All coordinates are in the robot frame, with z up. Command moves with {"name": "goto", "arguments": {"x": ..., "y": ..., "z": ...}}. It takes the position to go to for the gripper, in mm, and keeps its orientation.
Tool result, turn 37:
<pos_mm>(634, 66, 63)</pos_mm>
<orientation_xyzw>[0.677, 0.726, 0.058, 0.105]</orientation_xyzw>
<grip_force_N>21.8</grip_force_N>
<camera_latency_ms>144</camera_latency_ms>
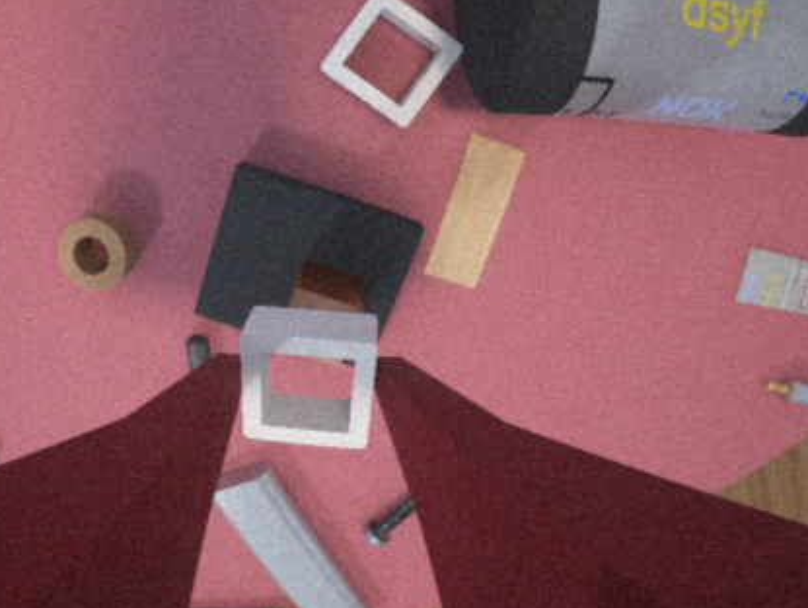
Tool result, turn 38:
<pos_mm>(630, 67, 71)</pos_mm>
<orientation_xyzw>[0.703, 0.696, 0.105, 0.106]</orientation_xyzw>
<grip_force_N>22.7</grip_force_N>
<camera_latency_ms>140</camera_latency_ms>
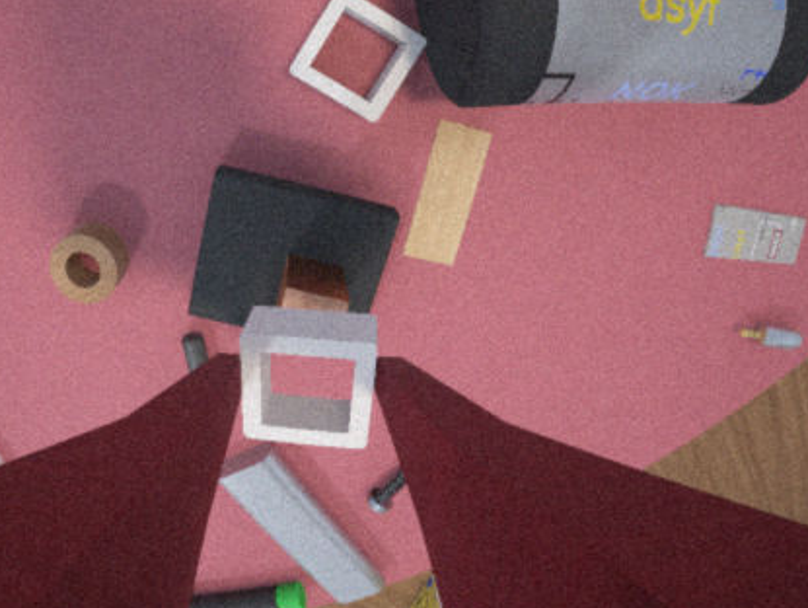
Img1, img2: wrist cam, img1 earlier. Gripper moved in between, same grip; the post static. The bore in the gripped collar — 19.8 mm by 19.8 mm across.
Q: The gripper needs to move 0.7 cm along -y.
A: {"name": "goto", "arguments": {"x": 630, "y": 60, "z": 71}}
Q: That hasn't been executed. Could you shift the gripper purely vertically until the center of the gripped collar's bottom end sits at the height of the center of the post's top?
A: {"name": "goto", "arguments": {"x": 630, "y": 67, "z": 52}}
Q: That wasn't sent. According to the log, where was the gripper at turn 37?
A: (634, 66, 63)
